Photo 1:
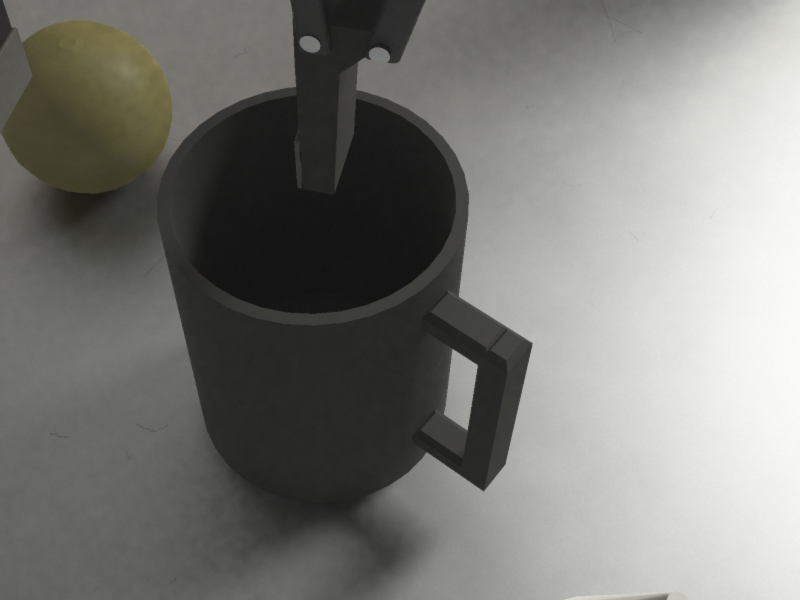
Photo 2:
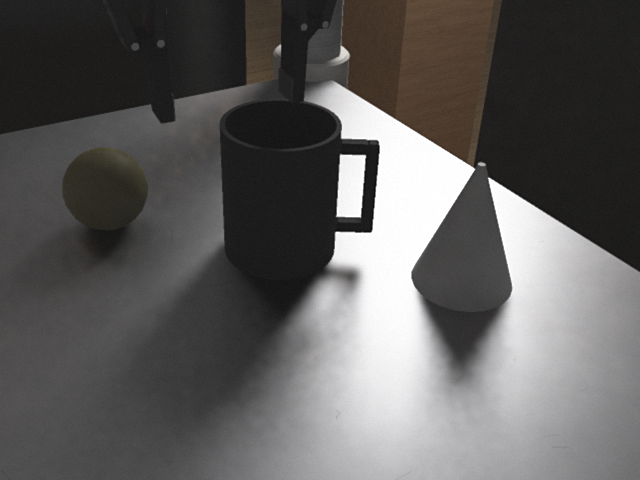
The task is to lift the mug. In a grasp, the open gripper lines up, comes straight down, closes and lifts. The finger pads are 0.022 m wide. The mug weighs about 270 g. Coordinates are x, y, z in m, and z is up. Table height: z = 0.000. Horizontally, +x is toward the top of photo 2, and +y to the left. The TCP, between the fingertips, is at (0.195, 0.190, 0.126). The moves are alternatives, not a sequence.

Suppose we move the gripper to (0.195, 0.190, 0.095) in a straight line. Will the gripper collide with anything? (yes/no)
no

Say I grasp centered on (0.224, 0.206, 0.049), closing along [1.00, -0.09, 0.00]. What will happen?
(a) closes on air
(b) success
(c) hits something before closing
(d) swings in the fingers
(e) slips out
e

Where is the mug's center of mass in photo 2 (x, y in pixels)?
(288, 197)

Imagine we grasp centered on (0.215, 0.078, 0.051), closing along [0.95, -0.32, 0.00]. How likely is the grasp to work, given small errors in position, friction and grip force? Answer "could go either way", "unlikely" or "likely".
could go either way

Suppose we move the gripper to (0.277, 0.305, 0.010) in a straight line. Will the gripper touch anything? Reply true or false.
true

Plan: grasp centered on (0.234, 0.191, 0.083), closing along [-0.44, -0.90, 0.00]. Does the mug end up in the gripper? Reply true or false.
true

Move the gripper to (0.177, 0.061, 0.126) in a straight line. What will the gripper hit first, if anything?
Nothing

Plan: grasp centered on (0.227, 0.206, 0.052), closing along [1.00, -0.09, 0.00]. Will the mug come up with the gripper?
No

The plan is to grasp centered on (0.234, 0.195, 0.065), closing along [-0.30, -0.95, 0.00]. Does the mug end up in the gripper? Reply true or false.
true

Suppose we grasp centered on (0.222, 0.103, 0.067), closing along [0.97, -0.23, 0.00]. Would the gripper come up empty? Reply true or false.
false

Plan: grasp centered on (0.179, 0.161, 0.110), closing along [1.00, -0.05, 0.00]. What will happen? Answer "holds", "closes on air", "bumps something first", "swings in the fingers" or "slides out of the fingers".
closes on air

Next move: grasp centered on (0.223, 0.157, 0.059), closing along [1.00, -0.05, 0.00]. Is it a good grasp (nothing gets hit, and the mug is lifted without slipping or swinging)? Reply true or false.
false

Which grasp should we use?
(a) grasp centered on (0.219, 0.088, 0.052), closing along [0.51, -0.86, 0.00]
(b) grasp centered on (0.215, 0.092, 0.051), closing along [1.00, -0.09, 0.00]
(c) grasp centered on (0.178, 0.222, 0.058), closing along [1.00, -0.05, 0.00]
(b)
